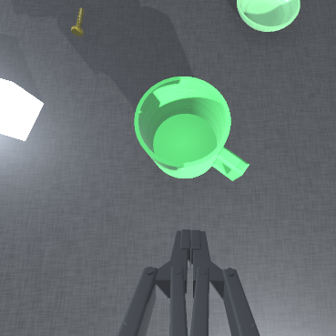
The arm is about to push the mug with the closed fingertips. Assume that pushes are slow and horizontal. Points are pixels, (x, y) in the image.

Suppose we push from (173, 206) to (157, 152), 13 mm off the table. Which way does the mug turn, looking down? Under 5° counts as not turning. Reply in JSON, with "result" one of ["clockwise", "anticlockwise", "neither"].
{"result": "clockwise"}

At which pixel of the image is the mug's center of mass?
(188, 139)

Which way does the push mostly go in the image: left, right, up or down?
up
